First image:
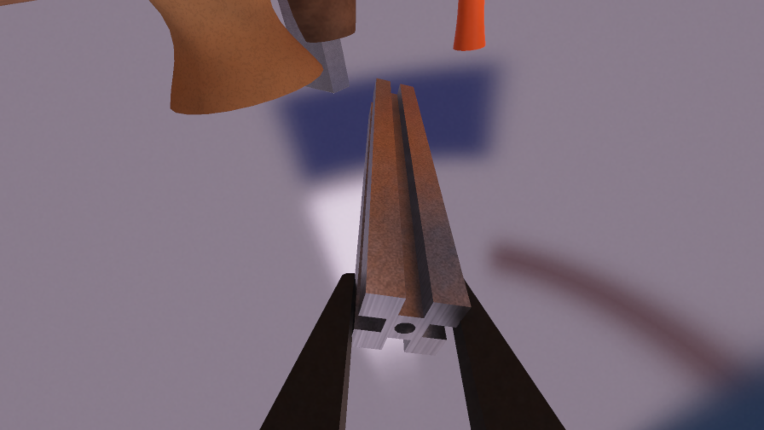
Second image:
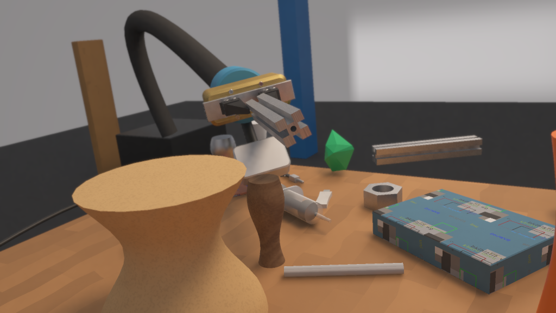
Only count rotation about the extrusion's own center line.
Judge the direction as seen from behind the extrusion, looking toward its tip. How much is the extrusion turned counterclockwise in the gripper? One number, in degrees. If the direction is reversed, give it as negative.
-13

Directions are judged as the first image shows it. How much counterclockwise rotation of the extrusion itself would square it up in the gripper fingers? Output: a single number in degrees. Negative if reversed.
13

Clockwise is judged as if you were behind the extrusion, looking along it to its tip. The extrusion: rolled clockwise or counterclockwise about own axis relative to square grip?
Clockwise

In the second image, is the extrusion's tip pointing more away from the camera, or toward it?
Toward

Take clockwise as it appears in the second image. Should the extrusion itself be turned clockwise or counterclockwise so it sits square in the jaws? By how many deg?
Clockwise, 13 deg
